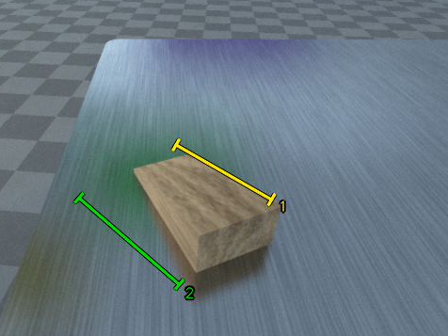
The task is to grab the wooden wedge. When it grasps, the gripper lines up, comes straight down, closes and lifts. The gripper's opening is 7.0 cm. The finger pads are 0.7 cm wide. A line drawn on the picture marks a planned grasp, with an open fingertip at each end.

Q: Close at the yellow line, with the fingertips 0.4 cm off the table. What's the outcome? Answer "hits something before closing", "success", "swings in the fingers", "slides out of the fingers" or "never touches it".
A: slides out of the fingers
